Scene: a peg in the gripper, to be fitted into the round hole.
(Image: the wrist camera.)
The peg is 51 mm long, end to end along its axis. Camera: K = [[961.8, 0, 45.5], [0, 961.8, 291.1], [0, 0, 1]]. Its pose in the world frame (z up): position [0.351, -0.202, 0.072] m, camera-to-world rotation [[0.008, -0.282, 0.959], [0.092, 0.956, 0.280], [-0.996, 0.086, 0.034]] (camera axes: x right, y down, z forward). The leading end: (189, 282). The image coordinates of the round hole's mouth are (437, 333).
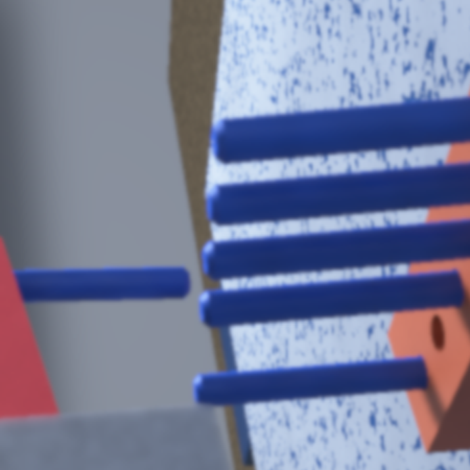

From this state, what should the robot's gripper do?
Swing the peg's back end 3.6 degrees toward the bottom of the picture, pivoting on its leading end. Move the peg 10 mm toward the bottom of the picture and 9 mm toward the viewer. Then push it straight in.
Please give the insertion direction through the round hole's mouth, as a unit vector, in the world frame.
[0.00, 0.00, -1.00]
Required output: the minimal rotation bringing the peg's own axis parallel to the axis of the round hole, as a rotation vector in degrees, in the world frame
[-3, -2, 0]
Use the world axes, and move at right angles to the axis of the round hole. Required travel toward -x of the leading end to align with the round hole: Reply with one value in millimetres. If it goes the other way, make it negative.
11
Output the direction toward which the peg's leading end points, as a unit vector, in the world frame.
[-0.03, 0.06, -1.00]
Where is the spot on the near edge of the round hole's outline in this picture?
(444, 333)
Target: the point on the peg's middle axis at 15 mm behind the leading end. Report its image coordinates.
(84, 285)
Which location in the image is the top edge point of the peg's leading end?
(189, 271)
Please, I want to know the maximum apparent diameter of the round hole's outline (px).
38
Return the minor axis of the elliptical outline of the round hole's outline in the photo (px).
14
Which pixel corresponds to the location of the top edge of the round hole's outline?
(435, 314)
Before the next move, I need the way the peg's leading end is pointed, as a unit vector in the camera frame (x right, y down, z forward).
[1.00, -0.02, -0.05]
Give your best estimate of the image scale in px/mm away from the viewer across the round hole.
2.8
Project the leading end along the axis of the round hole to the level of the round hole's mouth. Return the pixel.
(407, 263)
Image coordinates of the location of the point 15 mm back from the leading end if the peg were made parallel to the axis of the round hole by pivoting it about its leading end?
(84, 291)
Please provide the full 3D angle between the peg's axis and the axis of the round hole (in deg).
3.7
